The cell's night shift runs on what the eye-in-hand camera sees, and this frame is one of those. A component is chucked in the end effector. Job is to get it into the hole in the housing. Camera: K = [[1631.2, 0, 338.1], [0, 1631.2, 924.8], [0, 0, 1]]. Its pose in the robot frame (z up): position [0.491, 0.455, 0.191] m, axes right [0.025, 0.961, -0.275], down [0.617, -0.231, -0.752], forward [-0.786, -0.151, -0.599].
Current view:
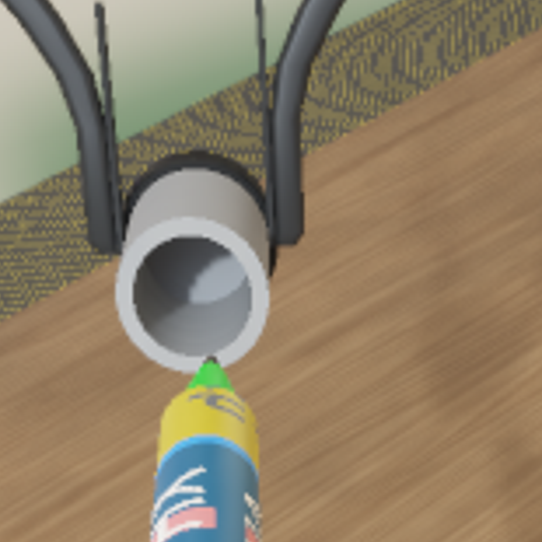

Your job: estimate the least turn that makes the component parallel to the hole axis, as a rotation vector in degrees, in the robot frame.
[0, 0, -1]
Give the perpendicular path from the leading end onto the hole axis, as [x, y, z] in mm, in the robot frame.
[0.0, -3.9, -0.3]
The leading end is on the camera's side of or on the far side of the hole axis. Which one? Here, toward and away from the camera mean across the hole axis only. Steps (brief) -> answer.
Leading end at (211, 358), hole at (192, 297)
Gap along the axis ≈ 28.6 mm
Pushed straight in, it lands at (216, 287)
Its miss has a component of 12.8 px towards the camera
Scale that way ≈ 6.8 px/mm
Offset = 12.8 / 6.8 = 1.9 mm
Answer: camera's side
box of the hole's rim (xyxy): [132, 235, 252, 356]
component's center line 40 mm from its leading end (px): (207, 483)
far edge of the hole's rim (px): (187, 356)
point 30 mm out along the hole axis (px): (184, 372)
